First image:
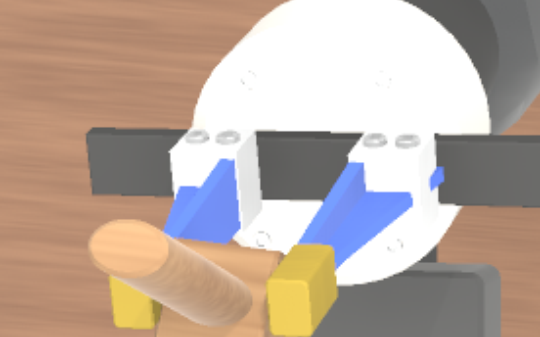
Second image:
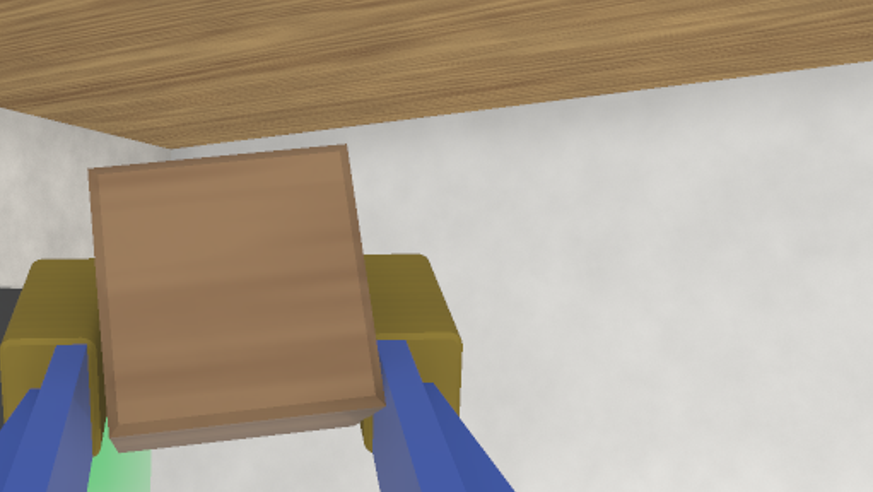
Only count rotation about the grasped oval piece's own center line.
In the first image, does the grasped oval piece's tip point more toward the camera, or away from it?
toward
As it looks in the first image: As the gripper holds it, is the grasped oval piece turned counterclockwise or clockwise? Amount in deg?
clockwise, 6°
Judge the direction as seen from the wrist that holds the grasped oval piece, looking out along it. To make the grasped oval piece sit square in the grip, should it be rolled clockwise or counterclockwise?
clockwise
